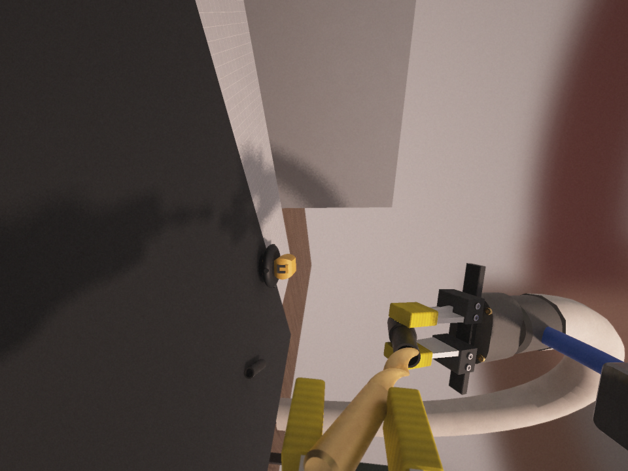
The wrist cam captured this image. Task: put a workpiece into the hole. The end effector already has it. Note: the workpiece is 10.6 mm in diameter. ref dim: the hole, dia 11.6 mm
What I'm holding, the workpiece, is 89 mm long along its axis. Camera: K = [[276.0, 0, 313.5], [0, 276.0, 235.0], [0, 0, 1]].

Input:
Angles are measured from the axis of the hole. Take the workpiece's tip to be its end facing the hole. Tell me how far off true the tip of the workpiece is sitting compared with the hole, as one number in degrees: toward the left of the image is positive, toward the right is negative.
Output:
-17°
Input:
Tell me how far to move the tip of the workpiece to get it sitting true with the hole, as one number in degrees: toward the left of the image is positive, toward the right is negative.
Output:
17°
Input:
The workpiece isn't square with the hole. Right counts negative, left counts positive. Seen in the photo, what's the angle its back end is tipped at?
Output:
17°
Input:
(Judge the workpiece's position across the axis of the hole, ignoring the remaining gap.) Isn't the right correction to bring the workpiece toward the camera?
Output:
No
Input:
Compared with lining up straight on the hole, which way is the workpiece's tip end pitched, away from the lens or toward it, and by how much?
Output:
Away from the lens, 11°
